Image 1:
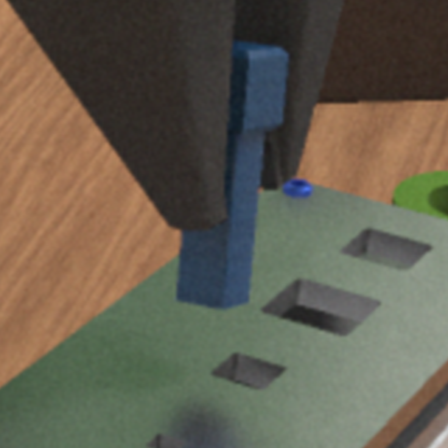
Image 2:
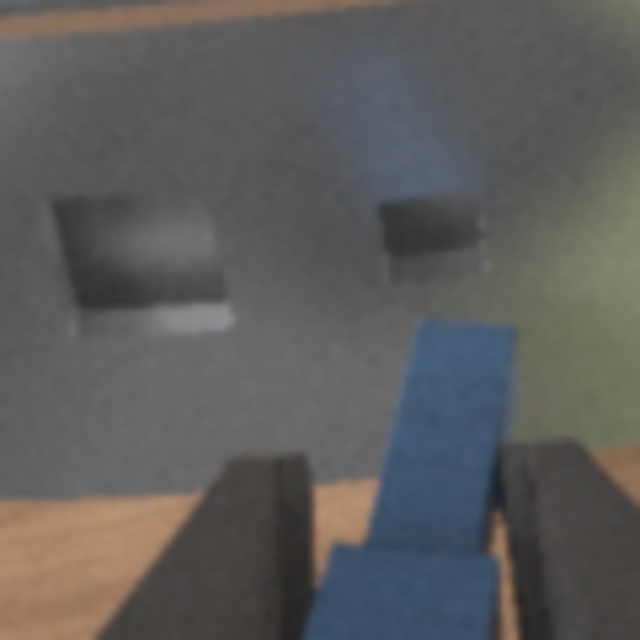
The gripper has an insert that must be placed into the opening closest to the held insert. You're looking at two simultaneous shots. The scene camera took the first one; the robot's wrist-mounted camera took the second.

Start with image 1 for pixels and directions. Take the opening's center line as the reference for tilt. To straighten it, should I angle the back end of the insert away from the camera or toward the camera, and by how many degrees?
Toward the camera, 13.8 degrees
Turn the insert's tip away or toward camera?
away
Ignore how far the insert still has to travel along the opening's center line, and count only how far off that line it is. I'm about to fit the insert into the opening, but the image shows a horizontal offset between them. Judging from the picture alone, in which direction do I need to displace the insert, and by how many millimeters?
Right, 6.9 mm.
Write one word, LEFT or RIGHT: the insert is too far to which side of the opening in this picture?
LEFT
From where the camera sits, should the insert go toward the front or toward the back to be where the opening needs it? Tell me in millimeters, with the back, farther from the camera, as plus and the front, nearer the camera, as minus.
-1.0 mm
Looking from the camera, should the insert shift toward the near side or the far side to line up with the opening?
Near side
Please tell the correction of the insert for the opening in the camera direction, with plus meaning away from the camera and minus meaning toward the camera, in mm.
-1.0 mm
